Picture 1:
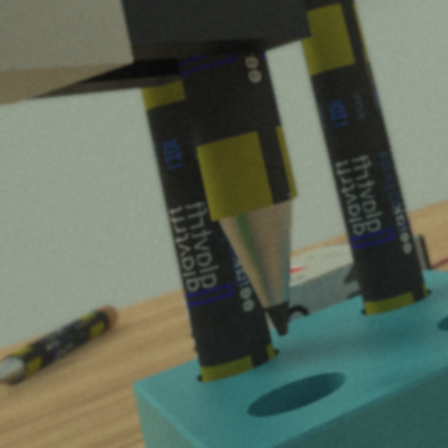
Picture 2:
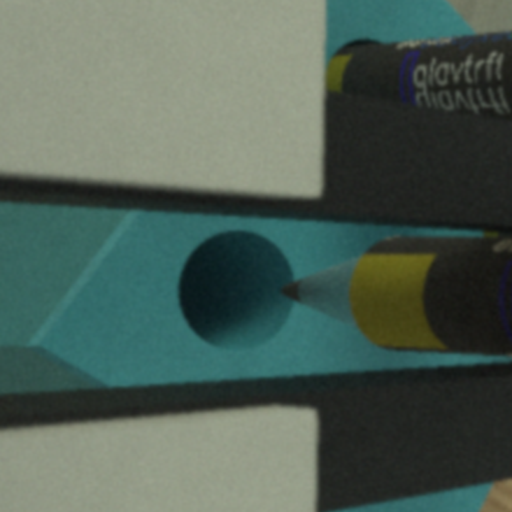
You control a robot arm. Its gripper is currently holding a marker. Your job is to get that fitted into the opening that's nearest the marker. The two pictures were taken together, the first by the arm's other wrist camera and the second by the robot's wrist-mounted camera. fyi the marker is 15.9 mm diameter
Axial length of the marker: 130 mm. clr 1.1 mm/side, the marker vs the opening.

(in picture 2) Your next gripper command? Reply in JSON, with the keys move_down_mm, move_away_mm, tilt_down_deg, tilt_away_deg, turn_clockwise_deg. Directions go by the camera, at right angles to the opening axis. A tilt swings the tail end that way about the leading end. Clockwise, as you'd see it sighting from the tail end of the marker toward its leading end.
{"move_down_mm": 0.1, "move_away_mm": 0.1, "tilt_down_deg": 0, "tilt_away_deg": 0, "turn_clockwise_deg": 0}
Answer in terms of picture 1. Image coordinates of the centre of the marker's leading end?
(283, 334)
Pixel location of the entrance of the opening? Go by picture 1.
(297, 393)
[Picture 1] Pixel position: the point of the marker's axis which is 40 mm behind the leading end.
(236, 119)
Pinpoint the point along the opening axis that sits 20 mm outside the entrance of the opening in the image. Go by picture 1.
(272, 282)
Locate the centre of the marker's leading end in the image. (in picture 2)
(285, 290)
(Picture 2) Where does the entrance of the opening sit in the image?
(239, 290)
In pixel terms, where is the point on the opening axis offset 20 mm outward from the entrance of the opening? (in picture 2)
(331, 292)
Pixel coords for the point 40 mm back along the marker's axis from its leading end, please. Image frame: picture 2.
(490, 295)
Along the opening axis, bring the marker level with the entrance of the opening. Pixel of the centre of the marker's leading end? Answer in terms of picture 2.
(238, 289)
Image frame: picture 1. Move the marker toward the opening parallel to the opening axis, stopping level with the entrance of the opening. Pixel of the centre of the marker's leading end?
(296, 393)
